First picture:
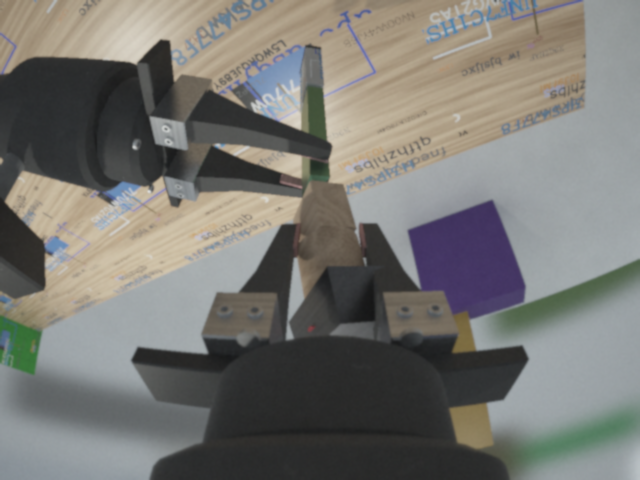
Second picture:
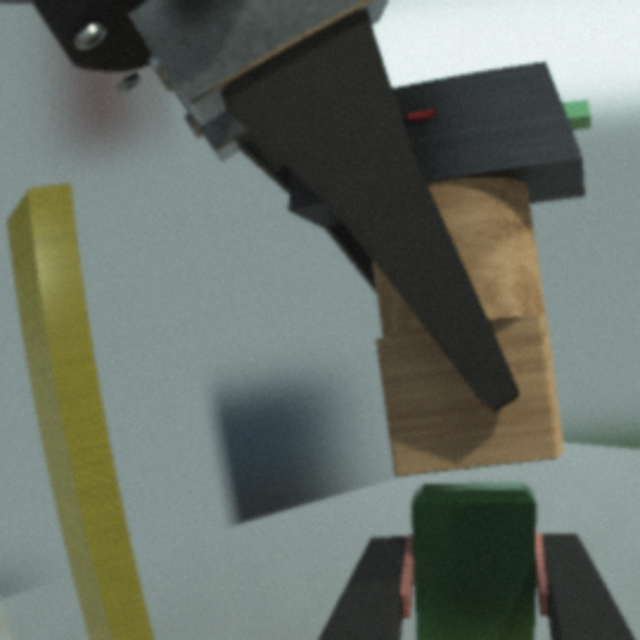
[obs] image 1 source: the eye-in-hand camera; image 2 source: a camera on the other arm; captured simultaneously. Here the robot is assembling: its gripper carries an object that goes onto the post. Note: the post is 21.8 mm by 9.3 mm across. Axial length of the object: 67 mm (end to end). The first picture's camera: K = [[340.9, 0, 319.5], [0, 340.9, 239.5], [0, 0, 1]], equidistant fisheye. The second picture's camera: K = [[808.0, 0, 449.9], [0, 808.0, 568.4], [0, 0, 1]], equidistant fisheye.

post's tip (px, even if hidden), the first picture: x=315, y=193
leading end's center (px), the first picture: x=317, y=202
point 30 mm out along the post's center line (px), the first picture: x=318, y=251
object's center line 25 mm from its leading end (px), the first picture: x=327, y=247
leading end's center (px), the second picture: x=482, y=463
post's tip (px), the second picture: x=473, y=486
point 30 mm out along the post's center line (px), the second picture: x=470, y=317
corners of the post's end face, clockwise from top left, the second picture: x=424, y=483, x=522, y=482, x=524, y=489, x=422, y=490
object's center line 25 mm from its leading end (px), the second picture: x=463, y=324
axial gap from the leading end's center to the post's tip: 4.0 mm
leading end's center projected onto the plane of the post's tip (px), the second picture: x=482, y=485
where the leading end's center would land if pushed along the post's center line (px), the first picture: x=316, y=195
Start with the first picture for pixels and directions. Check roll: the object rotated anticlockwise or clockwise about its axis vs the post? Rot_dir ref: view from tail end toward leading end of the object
clockwise
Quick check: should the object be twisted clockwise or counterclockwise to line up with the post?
counterclockwise
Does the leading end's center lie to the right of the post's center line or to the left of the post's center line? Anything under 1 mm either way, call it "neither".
neither
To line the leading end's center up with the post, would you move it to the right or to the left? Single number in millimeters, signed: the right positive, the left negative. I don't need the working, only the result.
-0.5
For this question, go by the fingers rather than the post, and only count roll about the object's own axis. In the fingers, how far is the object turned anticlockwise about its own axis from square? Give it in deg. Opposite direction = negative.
-21
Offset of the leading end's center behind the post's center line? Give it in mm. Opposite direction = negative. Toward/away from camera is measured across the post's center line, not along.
1.8
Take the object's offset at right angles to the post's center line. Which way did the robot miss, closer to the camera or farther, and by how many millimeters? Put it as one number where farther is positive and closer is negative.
+1.8 mm
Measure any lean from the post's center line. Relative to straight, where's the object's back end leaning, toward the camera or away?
It's leaning toward the camera.
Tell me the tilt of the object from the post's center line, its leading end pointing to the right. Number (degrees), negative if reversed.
-8
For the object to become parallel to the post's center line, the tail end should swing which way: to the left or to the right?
left
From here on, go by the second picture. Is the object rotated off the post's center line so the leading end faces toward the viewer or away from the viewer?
toward
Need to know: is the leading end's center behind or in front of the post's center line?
behind
